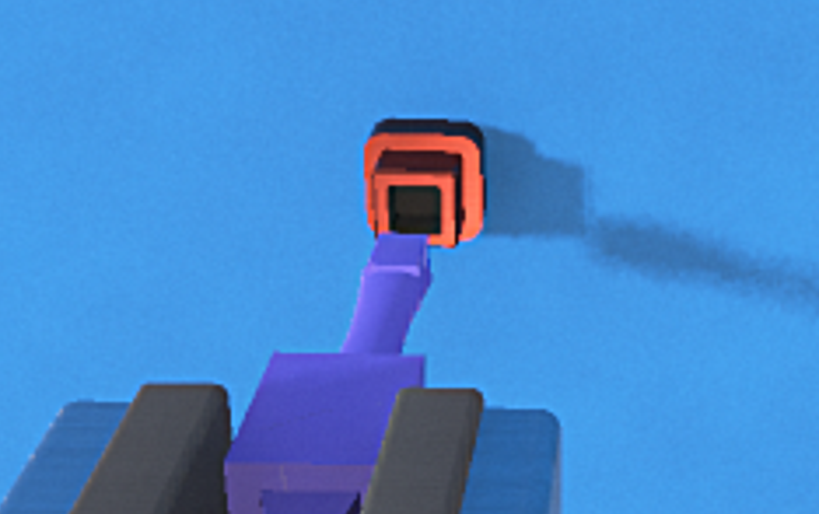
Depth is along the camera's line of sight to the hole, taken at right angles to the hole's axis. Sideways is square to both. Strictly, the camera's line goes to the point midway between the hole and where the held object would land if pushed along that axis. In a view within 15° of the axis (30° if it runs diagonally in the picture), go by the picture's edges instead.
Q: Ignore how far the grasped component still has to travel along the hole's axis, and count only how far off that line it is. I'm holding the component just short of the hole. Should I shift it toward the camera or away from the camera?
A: I should shift it toward the camera.
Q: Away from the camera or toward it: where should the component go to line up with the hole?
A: Toward it
